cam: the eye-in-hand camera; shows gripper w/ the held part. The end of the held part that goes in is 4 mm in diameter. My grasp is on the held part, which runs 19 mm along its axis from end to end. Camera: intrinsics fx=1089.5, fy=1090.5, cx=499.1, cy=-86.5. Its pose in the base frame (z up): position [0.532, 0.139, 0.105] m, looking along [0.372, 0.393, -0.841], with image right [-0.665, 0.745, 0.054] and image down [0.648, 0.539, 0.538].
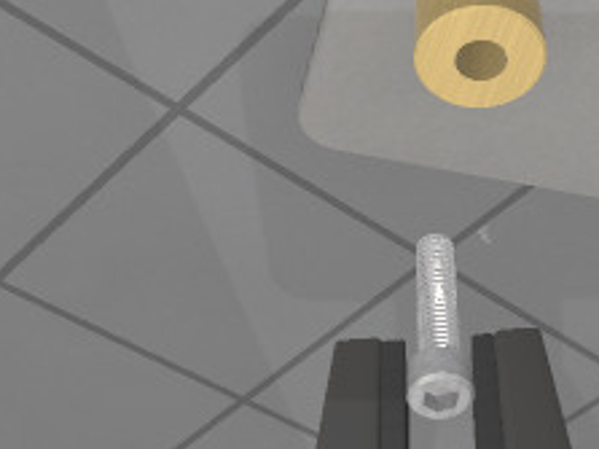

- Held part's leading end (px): (434, 246)
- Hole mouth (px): (481, 60)
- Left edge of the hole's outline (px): (454, 61)
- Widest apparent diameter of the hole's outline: 53 px
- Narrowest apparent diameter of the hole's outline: 40 px
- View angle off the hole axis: 40.3 degrees
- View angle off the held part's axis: 45.6 degrees
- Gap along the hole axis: 9.3 mm
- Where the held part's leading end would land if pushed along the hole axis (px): (434, 180)
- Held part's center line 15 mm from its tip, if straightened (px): (435, 371)
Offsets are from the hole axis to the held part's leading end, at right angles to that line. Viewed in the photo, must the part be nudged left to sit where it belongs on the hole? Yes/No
No
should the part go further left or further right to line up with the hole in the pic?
further right
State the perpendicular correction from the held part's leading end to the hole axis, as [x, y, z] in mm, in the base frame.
[-16.6, -7.6, 0.0]
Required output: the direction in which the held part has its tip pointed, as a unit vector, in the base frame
[0.07, 0.03, -1.00]
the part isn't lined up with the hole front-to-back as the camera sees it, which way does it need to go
forward, toward the camera
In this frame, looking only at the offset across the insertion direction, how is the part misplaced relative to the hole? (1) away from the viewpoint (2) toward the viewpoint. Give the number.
1
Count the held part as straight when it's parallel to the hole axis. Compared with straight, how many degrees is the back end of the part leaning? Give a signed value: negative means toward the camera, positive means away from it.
-3.9°
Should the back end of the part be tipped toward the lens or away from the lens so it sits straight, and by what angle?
Away from the lens, 3.9°
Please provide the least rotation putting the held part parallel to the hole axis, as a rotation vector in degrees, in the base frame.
[-1, 4, 0]
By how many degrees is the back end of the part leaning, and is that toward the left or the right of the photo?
1.5°, toward the right.
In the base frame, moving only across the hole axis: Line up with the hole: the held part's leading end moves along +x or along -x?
-x
